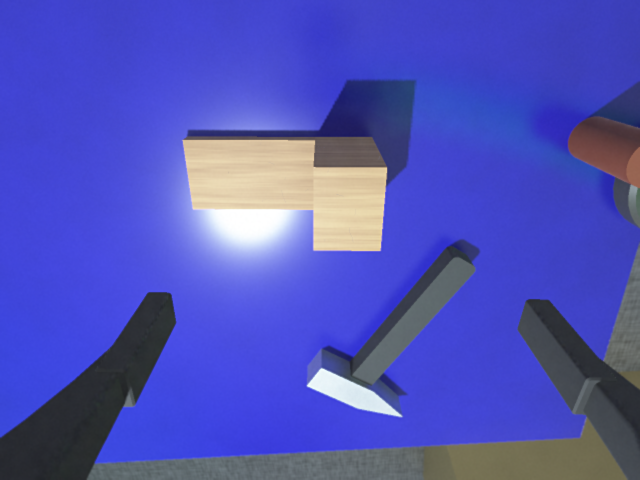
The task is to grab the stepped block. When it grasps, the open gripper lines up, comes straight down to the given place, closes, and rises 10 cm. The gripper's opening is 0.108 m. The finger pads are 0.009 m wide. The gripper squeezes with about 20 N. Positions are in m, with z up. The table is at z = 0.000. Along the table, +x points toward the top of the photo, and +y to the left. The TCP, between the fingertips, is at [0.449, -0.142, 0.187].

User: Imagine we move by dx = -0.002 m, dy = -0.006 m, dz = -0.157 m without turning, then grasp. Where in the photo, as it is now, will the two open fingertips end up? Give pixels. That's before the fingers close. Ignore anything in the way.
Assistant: [260, 167] and [424, 170]

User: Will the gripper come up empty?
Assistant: No
